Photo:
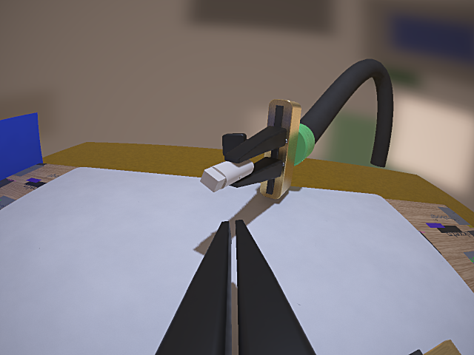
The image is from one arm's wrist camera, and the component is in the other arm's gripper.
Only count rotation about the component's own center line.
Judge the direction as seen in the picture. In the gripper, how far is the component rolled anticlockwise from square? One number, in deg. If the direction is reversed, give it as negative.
-22

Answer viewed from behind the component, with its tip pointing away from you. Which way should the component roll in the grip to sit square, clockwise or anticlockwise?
clockwise

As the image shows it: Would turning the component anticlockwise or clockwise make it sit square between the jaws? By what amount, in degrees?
22° anticlockwise
